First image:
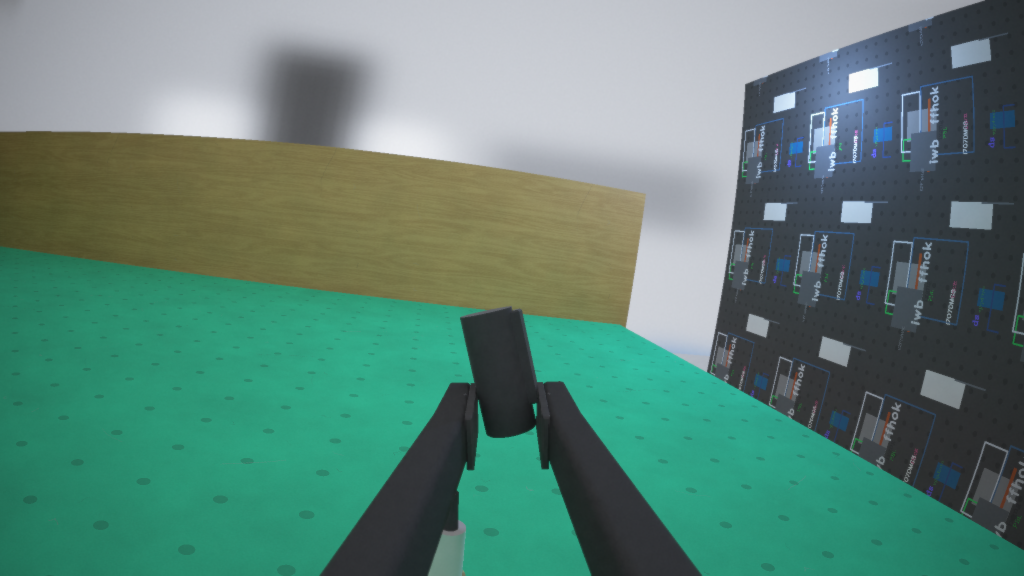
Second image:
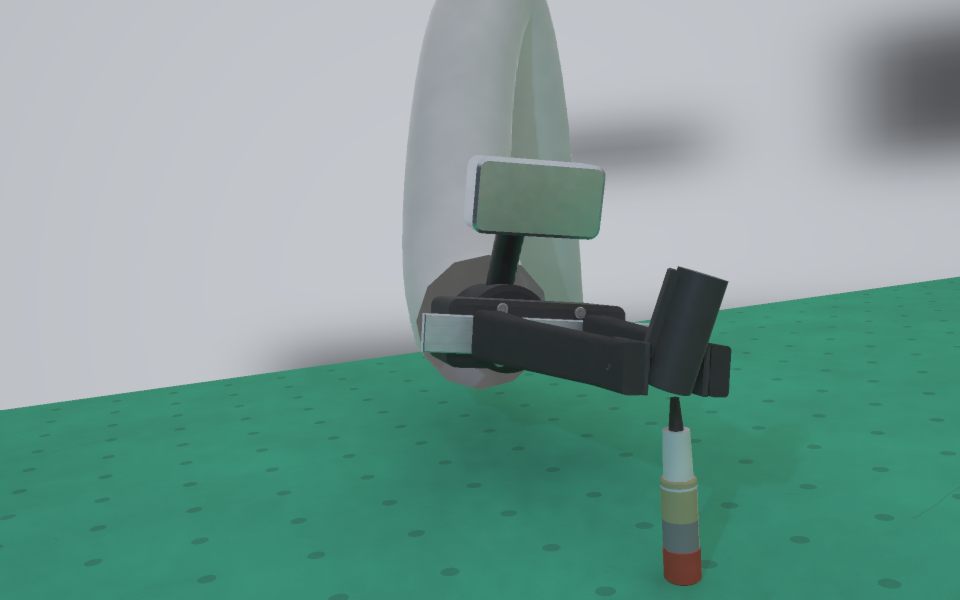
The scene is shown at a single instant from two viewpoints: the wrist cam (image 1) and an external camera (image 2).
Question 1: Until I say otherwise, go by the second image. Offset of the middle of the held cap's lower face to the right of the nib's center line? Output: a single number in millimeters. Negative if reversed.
-2
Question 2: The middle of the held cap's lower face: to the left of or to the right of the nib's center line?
left
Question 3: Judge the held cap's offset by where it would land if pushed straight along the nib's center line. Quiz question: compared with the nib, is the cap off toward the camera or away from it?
Toward it
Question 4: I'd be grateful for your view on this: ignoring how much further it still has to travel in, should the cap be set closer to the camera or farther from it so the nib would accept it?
farther
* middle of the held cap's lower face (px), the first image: (511,429)
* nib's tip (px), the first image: (453,492)
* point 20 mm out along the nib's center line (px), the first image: (461,416)
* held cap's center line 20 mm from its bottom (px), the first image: (496,359)
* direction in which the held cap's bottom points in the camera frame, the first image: [0.21, 0.98, 0.02]
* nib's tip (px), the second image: (674,397)
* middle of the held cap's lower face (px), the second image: (665,387)
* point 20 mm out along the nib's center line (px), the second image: (671,334)
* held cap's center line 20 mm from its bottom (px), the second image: (688,319)
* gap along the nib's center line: 10 mm
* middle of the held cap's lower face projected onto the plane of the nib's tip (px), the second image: (667,420)
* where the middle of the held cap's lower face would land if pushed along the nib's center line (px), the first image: (506,460)
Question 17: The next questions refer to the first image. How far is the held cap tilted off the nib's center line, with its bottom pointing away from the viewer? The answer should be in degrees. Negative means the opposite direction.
-5.0
